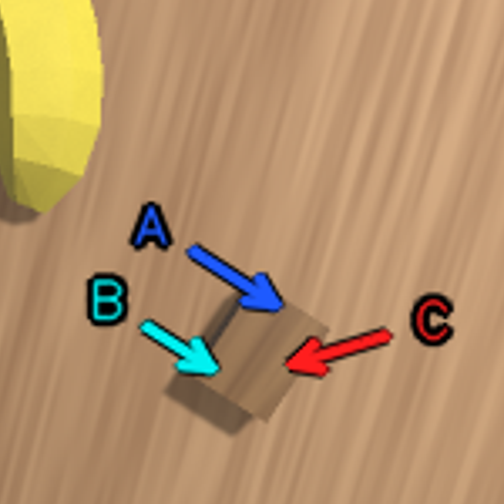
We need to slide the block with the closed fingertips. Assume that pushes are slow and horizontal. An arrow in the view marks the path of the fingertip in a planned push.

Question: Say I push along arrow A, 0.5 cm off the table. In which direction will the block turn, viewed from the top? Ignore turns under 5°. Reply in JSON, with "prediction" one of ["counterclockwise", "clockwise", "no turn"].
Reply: {"prediction": "clockwise"}
